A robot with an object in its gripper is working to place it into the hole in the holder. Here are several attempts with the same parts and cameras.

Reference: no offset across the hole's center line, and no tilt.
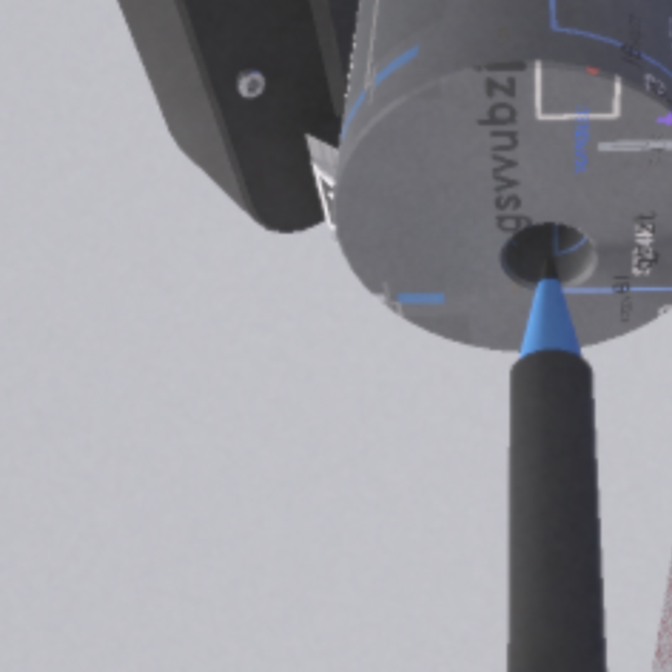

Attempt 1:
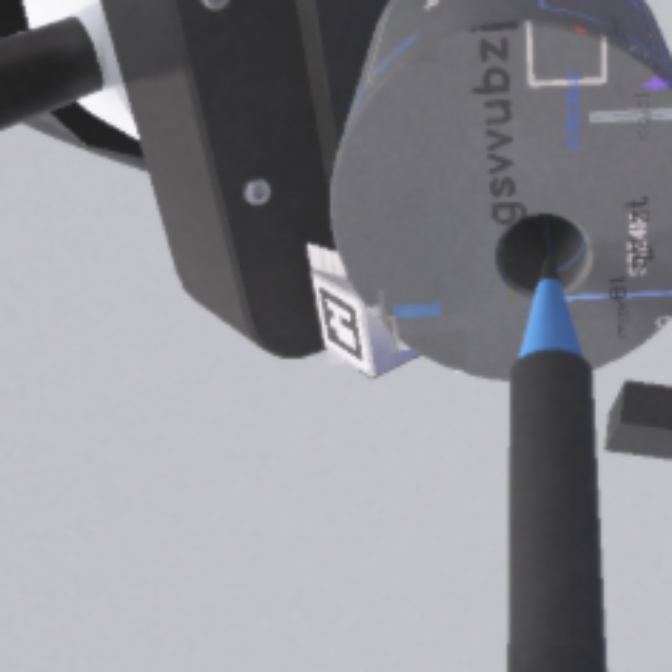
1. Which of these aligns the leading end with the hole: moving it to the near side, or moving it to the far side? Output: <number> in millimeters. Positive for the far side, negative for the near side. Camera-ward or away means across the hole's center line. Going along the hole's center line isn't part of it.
0

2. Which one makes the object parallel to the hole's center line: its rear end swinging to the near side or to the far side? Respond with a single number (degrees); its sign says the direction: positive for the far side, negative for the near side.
-19

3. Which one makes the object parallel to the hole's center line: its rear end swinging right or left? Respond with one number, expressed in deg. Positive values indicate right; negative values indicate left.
3
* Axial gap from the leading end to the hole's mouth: 1 mm

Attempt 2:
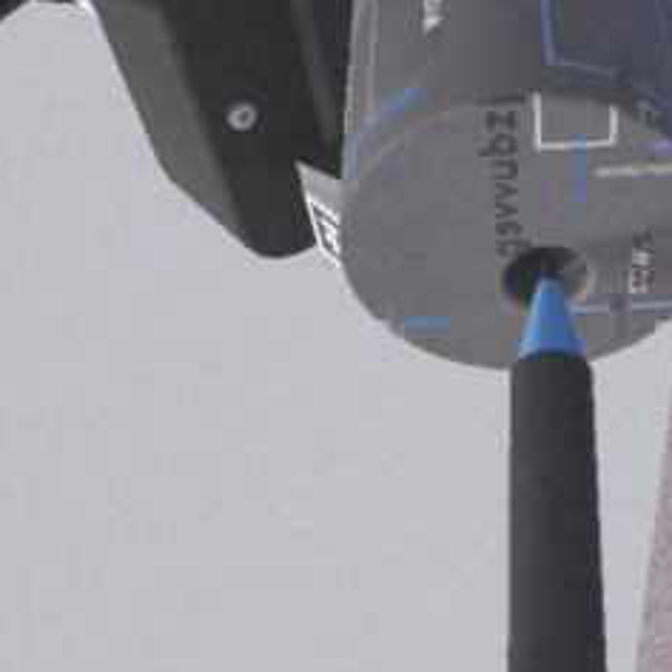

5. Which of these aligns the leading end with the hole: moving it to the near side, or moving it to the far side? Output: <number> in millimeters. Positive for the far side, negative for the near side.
5

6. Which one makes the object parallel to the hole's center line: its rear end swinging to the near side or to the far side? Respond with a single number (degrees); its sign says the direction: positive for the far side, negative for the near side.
0

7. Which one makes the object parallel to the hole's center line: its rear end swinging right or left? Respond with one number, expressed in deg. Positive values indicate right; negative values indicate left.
3
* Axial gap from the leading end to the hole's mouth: 1 mm

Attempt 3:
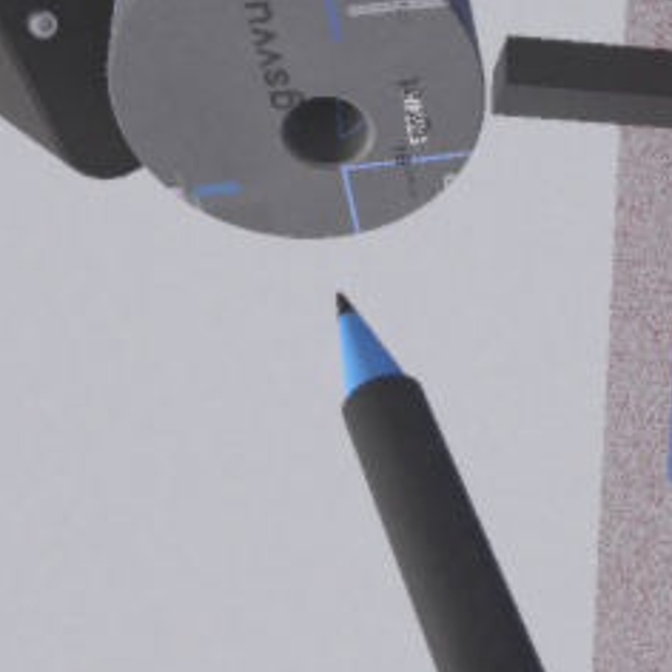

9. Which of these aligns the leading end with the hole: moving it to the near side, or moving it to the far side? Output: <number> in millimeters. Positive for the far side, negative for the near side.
-4

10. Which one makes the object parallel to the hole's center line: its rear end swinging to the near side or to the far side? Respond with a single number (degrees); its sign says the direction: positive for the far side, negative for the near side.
3

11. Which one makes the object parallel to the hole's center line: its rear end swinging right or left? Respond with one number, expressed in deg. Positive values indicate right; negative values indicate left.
-13
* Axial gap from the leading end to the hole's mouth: 27 mm

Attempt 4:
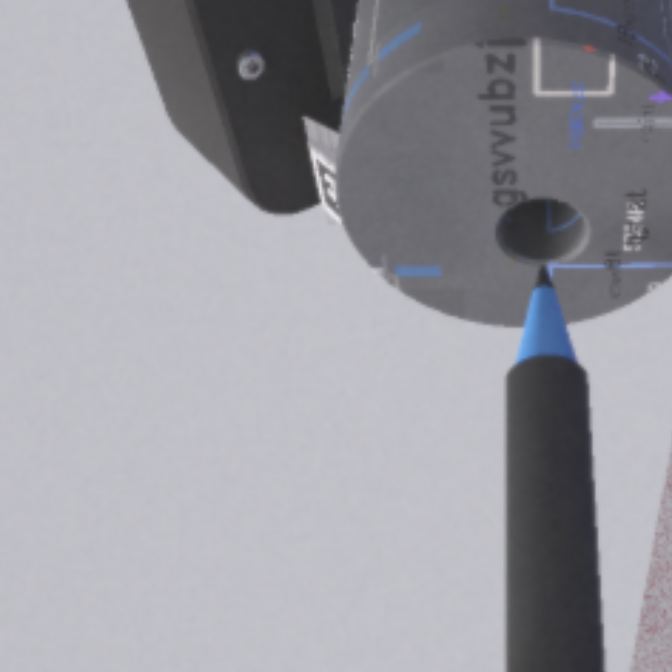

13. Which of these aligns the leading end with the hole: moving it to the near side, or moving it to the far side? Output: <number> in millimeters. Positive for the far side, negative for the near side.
0

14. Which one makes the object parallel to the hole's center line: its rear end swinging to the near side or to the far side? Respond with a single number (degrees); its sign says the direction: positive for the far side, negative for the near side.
1

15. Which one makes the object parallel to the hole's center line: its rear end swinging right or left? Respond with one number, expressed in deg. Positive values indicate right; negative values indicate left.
0
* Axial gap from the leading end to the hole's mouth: 7 mm

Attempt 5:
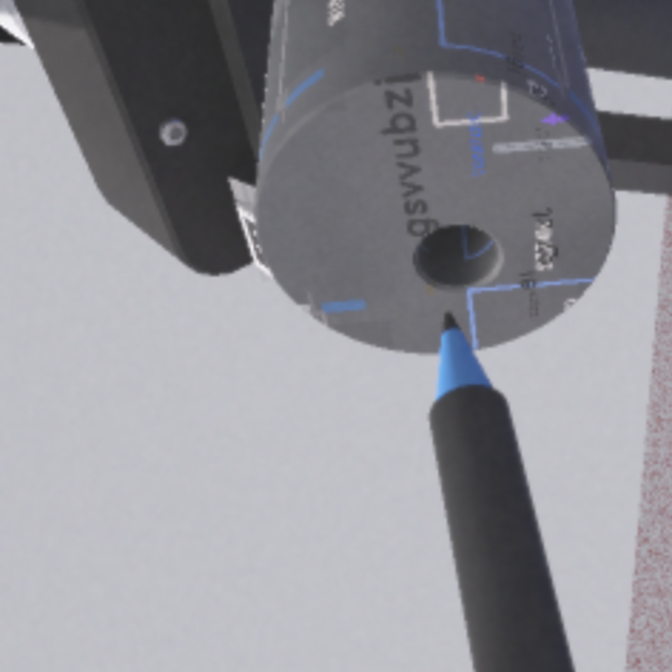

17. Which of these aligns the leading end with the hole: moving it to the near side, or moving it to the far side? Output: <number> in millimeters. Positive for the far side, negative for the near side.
0

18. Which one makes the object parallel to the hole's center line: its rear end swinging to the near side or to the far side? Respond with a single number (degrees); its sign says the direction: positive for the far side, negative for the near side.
4

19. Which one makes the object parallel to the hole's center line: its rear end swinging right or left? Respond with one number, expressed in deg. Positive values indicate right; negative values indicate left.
-6
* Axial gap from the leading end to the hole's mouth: 11 mm

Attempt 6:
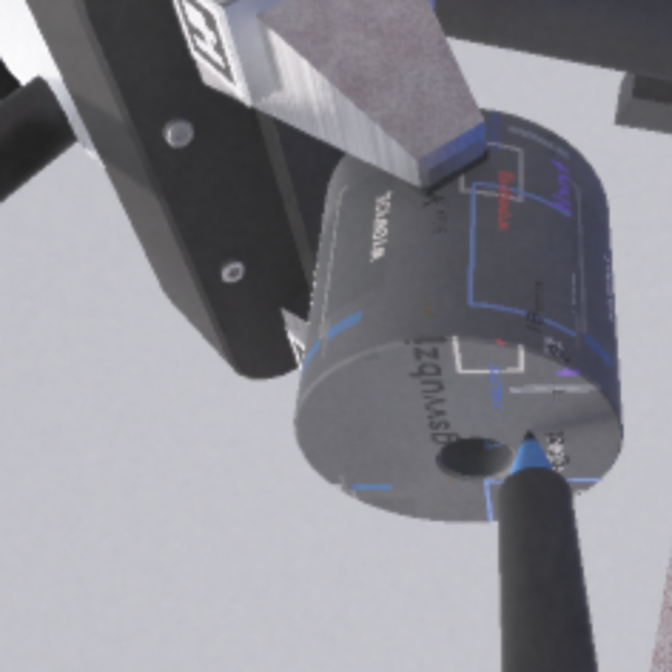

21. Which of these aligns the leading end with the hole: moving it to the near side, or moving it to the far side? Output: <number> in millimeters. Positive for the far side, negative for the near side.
8

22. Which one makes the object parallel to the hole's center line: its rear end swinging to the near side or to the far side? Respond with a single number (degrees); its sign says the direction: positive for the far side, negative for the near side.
28

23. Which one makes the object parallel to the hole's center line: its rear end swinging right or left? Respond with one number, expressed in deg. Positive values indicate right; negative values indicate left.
-1
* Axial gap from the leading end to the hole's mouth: 0 mm

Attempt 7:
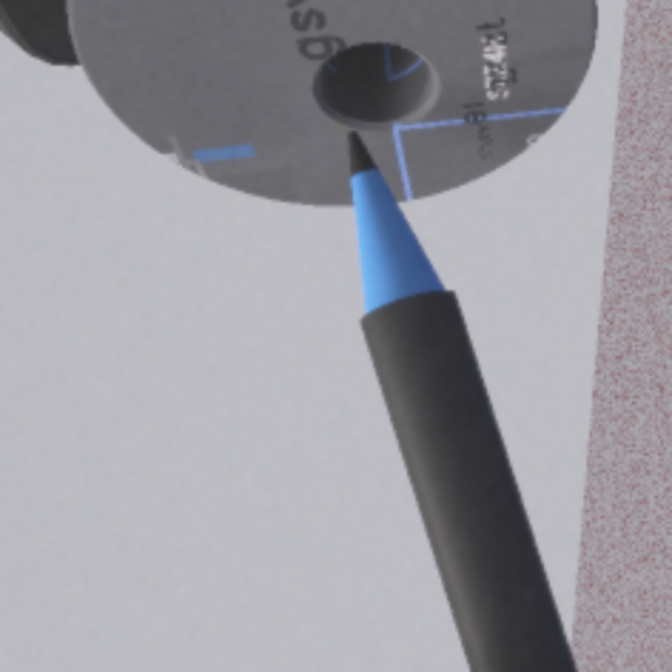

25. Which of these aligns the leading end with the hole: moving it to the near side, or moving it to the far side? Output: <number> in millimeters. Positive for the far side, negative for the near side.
-2

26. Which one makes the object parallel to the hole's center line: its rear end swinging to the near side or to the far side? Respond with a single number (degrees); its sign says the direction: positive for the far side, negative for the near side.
-17

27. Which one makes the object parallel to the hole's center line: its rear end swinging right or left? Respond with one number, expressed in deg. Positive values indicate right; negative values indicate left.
-12
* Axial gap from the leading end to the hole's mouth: 4 mm
